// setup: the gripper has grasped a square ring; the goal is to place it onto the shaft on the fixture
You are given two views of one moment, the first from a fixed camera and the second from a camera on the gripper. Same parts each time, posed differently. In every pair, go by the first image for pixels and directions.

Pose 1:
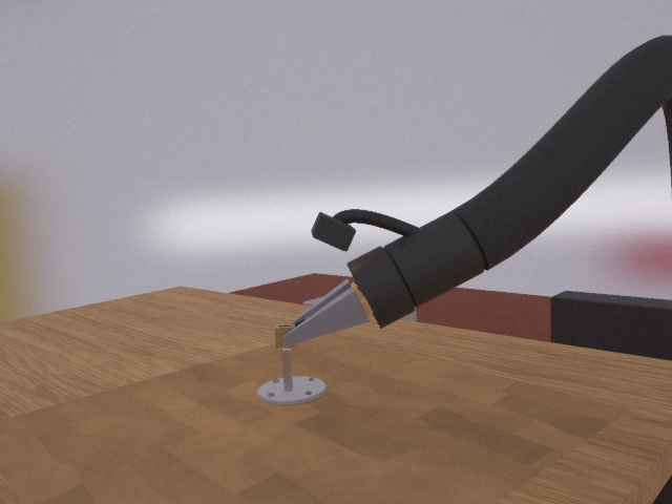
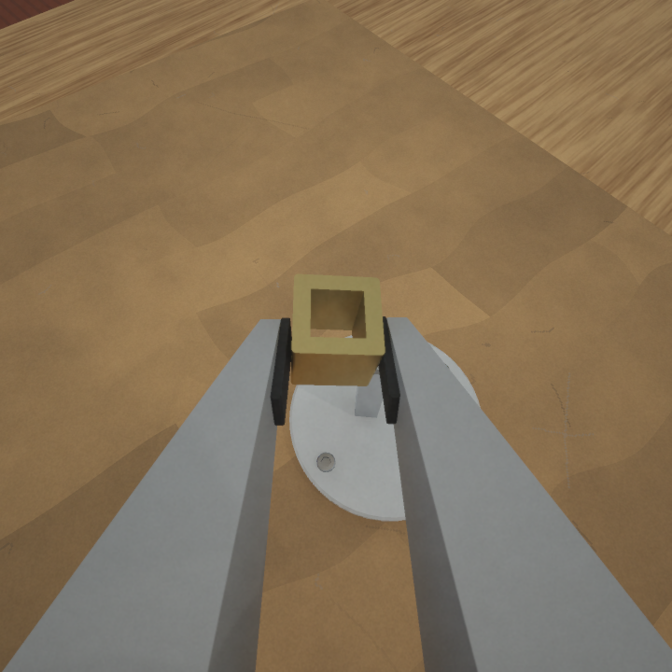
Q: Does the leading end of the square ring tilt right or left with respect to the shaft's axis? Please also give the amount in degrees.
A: 1 degree left

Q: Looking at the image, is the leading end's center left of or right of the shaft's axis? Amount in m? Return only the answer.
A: 0.0004 m right

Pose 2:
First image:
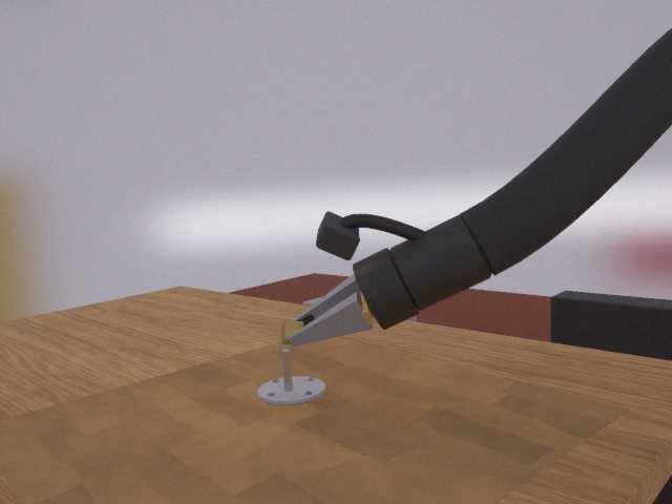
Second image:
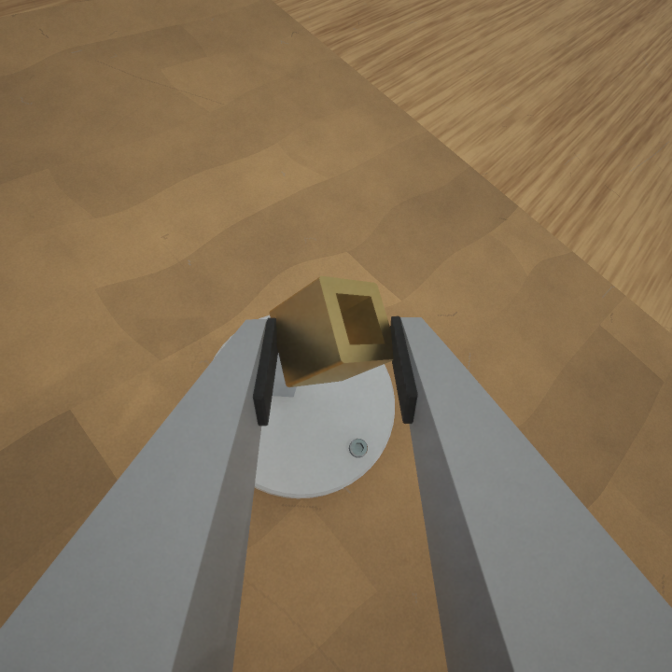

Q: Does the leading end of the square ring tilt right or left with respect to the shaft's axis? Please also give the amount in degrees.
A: 3 degrees left

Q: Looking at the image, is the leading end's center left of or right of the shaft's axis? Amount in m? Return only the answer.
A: 0.0073 m right

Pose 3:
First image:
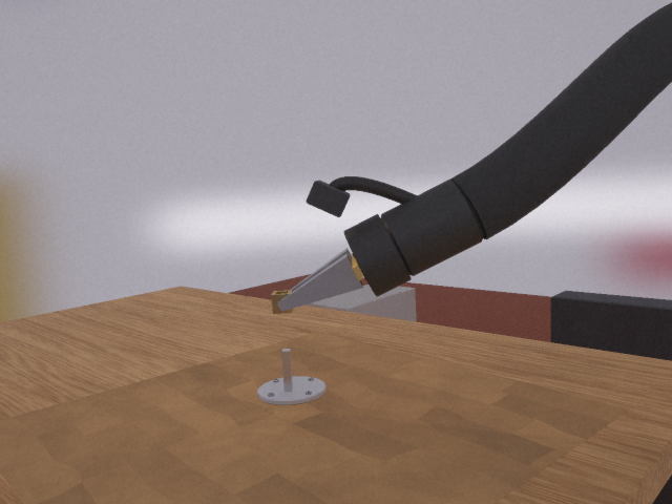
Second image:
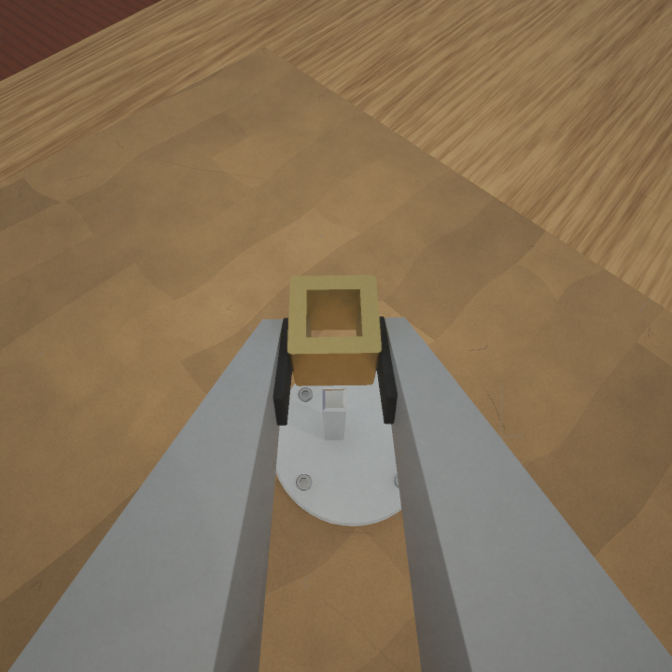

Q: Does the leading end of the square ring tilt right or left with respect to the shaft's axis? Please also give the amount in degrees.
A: 0 degrees

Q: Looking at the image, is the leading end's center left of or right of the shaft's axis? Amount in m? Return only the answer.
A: 0.0000 m
